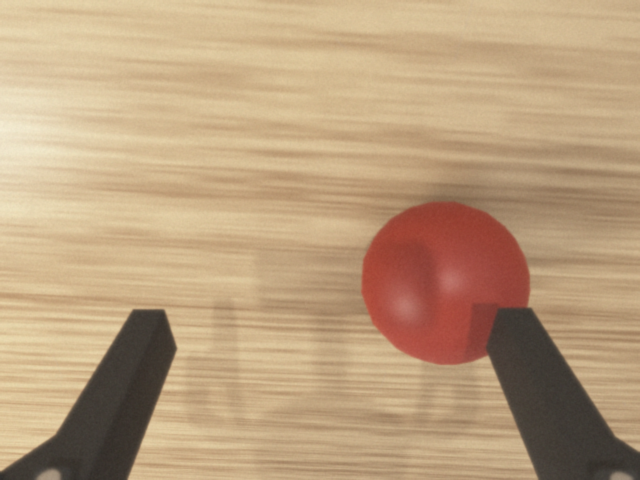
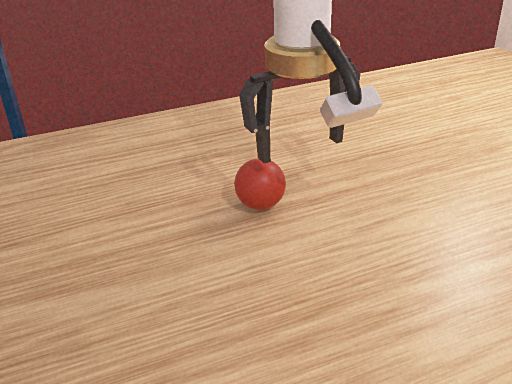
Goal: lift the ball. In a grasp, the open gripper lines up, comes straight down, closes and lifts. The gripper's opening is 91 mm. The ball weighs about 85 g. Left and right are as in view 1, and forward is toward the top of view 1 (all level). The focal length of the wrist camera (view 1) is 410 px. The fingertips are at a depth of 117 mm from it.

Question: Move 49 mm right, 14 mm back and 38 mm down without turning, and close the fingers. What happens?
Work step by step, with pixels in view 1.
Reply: Open fingertips: (338, 281) and (579, 280)
Their height above the table: 41 mm
Way in: clear.
The fingers overlap it by 24 mm from their tips.
Width at the pads: 61 mm
Once gripped, the pads press on it about 10° from head-on.
Weight: about 85 g
Center of mass: (440, 281), 8 mm horizontally from the middle of where it's gripped
The pads can hold that.
Answer: It's held firmly, and lifts cleanly.

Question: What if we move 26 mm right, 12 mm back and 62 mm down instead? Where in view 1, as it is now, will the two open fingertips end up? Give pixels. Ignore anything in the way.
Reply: (284, 241) and (499, 239)

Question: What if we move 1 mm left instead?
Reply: (169, 330) and (489, 329)

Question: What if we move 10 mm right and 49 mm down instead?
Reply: (237, 235) and (476, 233)

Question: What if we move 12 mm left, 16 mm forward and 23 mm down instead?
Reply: (145, 238) and (439, 235)

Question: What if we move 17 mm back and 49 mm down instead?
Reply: (217, 267) and (441, 266)

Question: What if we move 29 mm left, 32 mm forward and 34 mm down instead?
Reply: (92, 176) and (384, 172)

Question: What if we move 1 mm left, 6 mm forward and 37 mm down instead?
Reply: (198, 239) and (458, 237)

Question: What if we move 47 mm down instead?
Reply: (209, 237) and (450, 235)
